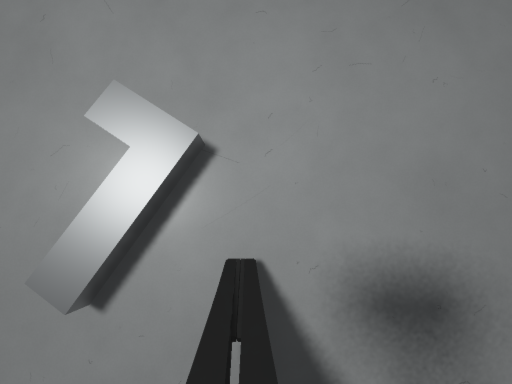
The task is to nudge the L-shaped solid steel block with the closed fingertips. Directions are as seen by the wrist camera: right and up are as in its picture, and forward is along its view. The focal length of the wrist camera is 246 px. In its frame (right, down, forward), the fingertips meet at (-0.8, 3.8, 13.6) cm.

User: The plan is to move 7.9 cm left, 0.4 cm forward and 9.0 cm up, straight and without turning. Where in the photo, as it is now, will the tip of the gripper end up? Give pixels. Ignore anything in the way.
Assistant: (101, 99)

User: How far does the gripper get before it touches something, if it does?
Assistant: About 5.3 cm
